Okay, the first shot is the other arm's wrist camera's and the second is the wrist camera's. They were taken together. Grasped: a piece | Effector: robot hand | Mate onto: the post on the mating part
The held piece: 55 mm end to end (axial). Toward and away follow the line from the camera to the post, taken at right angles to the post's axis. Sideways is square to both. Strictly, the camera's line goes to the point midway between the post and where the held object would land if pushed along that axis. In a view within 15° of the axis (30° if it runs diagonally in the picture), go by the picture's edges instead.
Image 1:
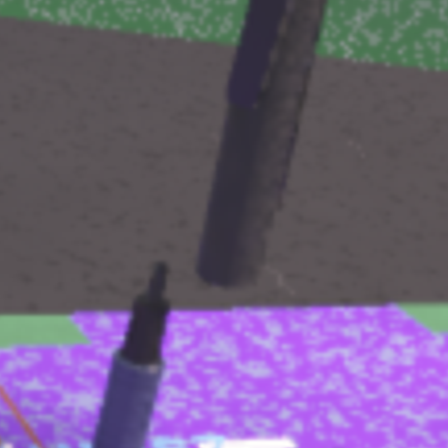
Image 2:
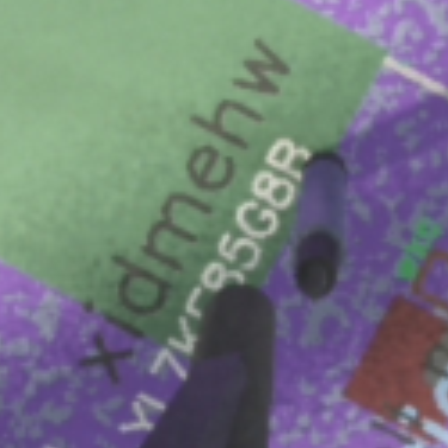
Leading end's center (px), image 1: (226, 277)
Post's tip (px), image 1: (161, 263)
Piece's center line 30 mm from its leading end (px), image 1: (263, 100)
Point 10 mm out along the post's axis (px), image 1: (175, 209)
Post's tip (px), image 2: (314, 294)
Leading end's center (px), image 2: (238, 319)
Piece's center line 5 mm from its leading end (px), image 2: (236, 333)
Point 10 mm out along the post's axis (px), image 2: (312, 321)
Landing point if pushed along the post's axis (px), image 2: (239, 316)
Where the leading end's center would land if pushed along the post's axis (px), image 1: (224, 283)

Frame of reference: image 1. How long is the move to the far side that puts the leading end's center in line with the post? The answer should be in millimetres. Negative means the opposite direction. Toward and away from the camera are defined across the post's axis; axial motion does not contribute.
2.3

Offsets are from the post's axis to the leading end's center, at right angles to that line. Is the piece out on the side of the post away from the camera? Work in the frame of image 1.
No
